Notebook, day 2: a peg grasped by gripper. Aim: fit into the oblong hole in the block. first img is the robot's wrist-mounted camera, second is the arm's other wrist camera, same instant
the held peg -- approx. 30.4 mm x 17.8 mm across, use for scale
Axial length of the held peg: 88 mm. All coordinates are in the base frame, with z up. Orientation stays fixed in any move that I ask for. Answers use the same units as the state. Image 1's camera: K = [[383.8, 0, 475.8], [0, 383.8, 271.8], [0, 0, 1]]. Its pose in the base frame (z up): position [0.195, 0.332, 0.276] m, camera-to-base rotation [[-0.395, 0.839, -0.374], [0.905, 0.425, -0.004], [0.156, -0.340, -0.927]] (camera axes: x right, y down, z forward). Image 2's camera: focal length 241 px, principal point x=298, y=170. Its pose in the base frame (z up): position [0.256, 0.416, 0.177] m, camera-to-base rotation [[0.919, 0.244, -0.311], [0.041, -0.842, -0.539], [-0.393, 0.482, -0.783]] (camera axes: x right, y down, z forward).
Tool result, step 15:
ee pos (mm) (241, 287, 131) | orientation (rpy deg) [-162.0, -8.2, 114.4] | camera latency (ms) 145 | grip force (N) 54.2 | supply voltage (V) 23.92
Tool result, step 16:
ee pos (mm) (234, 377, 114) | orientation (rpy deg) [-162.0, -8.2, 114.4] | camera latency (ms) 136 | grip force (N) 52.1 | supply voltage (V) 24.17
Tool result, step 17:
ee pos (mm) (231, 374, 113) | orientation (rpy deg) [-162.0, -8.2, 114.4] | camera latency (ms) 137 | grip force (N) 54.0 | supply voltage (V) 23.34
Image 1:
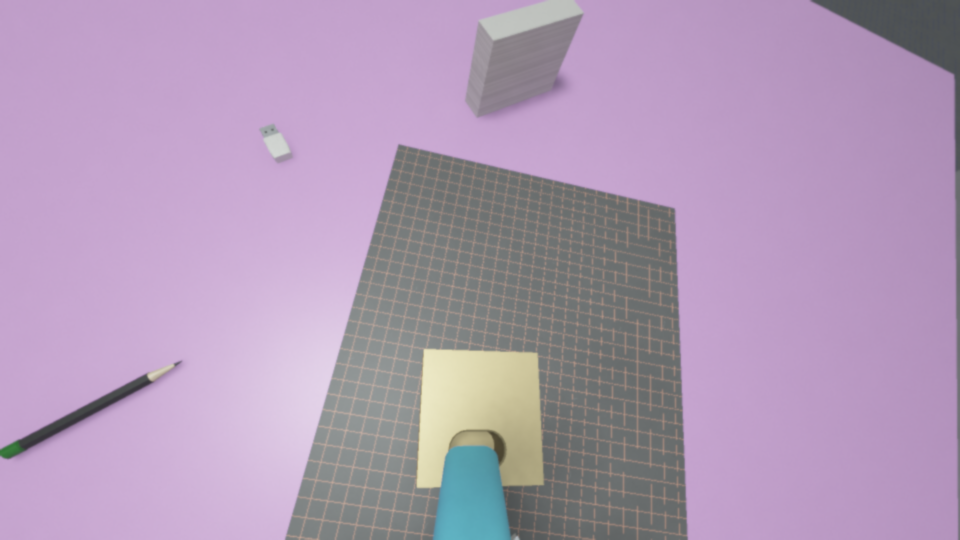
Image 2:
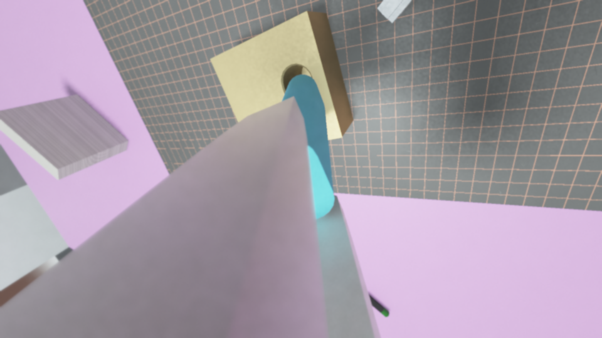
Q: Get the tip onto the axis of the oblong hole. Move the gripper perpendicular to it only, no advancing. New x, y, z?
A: (224, 376, 113)
